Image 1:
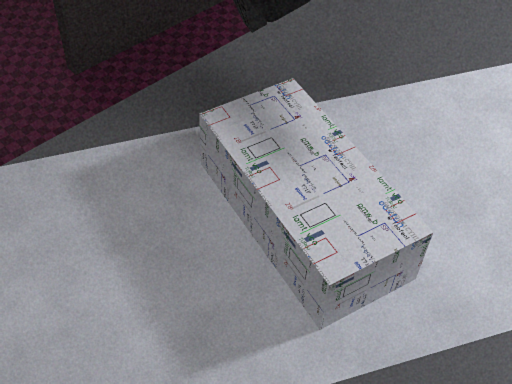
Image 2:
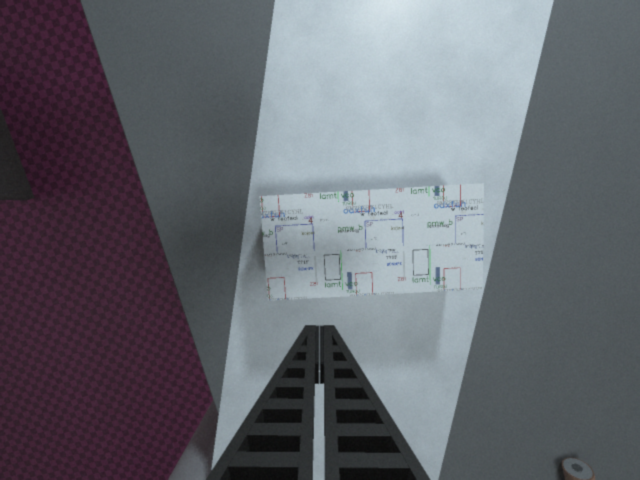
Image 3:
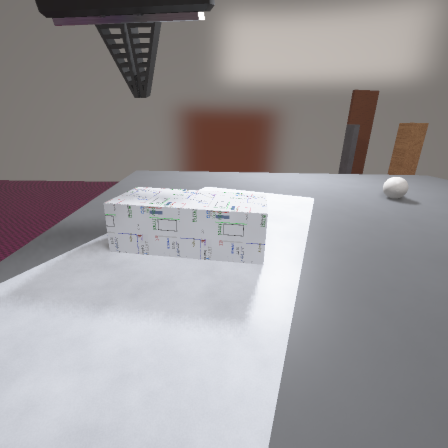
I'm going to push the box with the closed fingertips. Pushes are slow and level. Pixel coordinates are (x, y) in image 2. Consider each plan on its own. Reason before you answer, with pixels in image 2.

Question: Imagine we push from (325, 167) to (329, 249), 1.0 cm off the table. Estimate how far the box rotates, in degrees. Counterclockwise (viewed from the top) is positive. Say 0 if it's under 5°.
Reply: Center of mass: (367, 239)
Looking along the push, its line passes 3.5 cm right of the center of mass.
Pushing on the right turns it counterclockwise.
Answer: 29

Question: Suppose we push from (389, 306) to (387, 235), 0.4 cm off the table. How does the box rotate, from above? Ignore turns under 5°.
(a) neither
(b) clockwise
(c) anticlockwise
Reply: Center of mass: (367, 239)
Looking along the push, its line passes 2.5 cm right of the center of mass.
Pushing on the right turns it counterclockwise.
Answer: c

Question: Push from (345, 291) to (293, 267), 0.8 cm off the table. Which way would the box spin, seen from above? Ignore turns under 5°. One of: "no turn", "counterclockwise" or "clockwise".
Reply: Center of mass: (367, 239)
Looking along the push, its line passes 5.8 cm left of the center of mass.
Pushing on the left turns it clockwise.
Answer: clockwise
